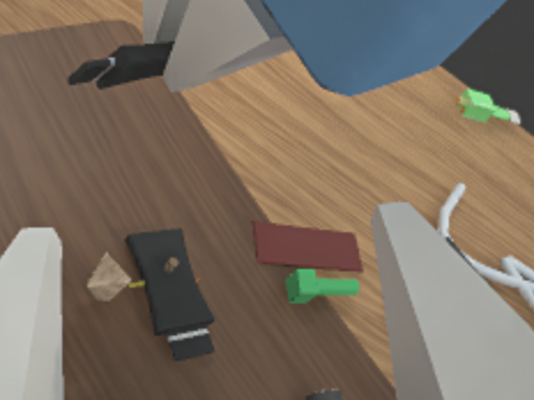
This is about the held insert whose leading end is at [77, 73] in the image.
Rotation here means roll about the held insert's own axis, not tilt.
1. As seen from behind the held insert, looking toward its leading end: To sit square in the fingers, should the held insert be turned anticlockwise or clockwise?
Clockwise

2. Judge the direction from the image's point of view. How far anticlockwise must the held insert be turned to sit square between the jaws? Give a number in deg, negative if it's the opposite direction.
15
